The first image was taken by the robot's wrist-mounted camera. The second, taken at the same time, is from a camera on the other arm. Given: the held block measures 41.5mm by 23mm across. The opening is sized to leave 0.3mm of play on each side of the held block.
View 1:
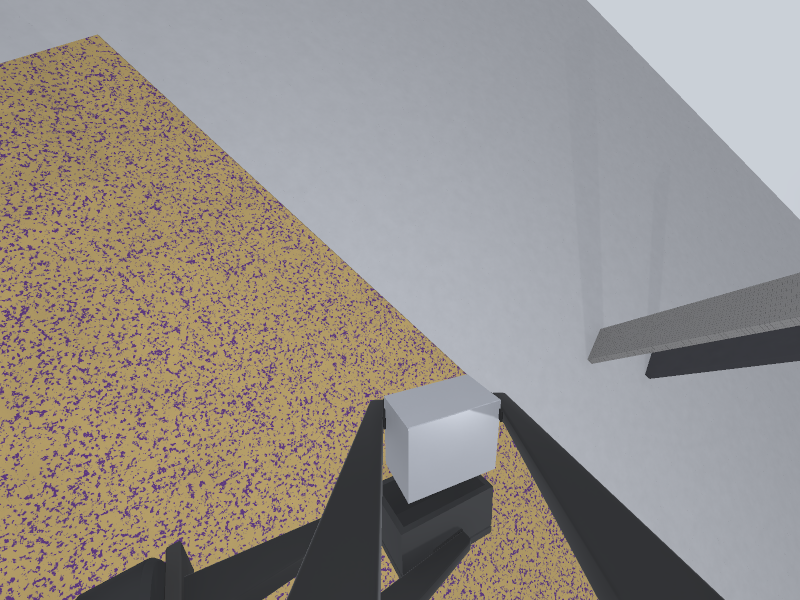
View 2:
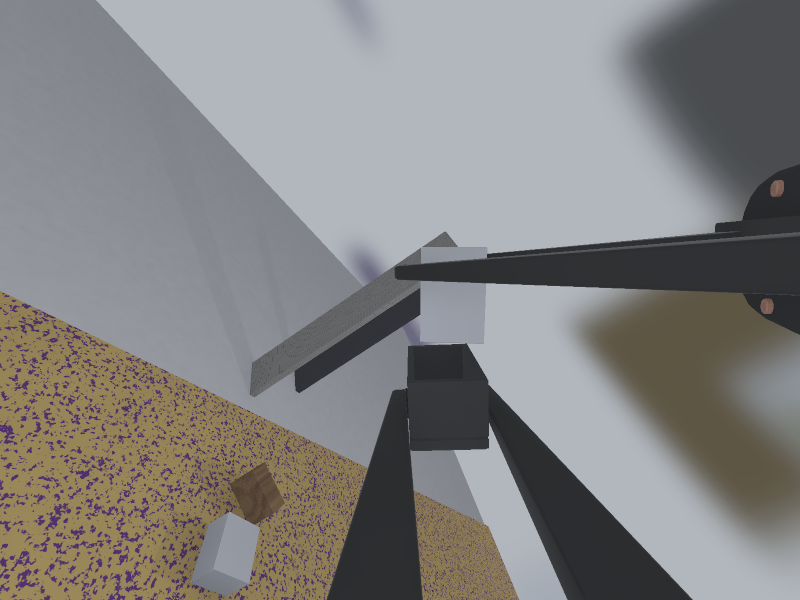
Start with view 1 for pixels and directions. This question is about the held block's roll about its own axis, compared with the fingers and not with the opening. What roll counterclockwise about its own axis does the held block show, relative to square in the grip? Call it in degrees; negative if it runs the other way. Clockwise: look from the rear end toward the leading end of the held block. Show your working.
Across its leading end, its midline runs from (396, 482) to (478, 451)
Square in the fingers, that would run from (392, 468) to (486, 464)
So it's rolled about 22° counterclockwise
Answer: 22
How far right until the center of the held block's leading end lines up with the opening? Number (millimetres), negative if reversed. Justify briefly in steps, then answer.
Leading end at (439, 466), opening at (431, 485)
Gap along the axis ≈ 12.6 mm
Pushed straight in, it lands at (439, 490)
Its miss has a component of 8.5 px right
Scale that way ≈ 2.24 px/mm
Offset = 8.5 / 2.24 = 3.8 mm
Answer: -3.8
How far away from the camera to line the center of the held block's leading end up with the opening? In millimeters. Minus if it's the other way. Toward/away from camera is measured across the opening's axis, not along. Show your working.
View 1: leading end at (439, 466), opening at (431, 485)
View 2: leading end at (449, 329), opening at (441, 360)
Let g be the gap along the axis, d the offset away from view 1's camera, and s the offset to the right in view 1
s ≈ 3.8 mm
In view 1 it looks 7.6 mm out along the axis: 0.73 g + 0.69 d - 0.01 s = 7.6
In view 2 it looks 3.8 mm across the axis (right is positive): -0.87 d + 0.5 s = 3.8
Solving: g = 12.5 mm, d = -2.2 mm
Answer: 2.2
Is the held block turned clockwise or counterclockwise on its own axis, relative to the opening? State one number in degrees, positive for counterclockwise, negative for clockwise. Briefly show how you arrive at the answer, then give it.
Across its leading end, its midline runs from (396, 482) to (478, 451)
Matched to the opening, that would run from (398, 485) to (476, 449)
So it's rolled about 4° clockwise
Answer: -4
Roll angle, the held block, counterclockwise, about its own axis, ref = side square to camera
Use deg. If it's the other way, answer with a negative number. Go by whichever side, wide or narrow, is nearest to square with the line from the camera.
32
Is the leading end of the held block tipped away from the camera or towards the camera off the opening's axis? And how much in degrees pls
away, 2°
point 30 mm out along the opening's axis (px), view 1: (430, 428)
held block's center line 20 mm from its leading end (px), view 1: (440, 427)
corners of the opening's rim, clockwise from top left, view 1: (378, 487), (452, 454), (484, 484), (403, 527)
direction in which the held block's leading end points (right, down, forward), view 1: [0.01, 0.95, 0.30]
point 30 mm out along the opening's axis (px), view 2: (439, 289)
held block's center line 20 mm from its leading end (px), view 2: (450, 282)
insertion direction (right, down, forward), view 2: [0.05, 0.99, 0.15]
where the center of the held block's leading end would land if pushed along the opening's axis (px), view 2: (450, 358)
